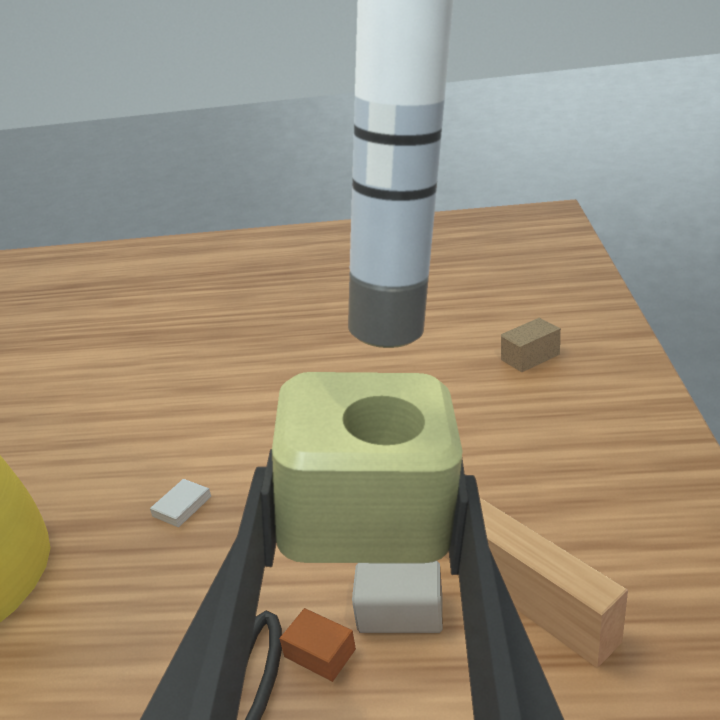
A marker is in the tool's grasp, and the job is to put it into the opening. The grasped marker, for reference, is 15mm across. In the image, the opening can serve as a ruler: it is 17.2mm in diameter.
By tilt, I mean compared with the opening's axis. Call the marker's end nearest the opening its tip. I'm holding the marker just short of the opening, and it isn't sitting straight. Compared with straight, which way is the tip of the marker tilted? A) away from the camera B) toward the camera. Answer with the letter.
B
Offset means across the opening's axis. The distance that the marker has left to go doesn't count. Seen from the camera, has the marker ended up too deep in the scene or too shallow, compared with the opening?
Too deep
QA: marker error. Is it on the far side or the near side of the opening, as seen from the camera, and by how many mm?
Far side, 3 mm
